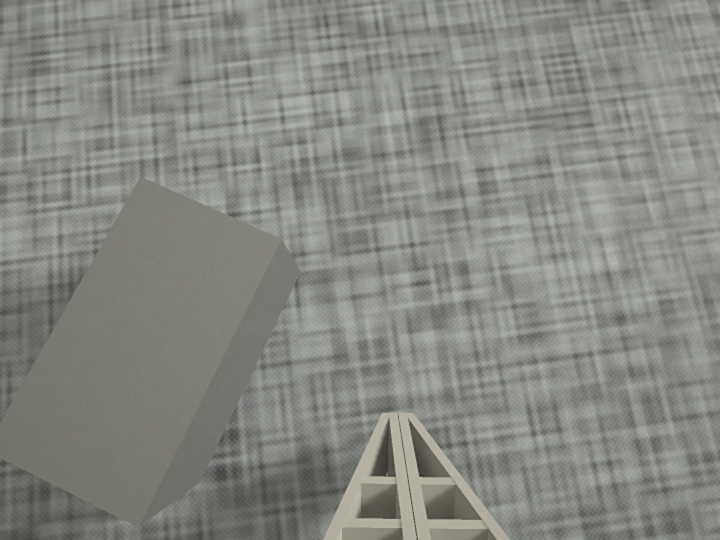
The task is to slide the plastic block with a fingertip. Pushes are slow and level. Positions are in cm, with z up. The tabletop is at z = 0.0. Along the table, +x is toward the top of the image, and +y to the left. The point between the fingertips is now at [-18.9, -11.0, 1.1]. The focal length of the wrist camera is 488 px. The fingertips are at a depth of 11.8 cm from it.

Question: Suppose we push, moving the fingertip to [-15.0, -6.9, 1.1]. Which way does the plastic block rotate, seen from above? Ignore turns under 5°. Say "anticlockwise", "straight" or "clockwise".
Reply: anticlockwise

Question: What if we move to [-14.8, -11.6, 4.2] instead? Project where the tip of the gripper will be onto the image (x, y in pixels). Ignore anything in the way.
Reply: [440, 241]
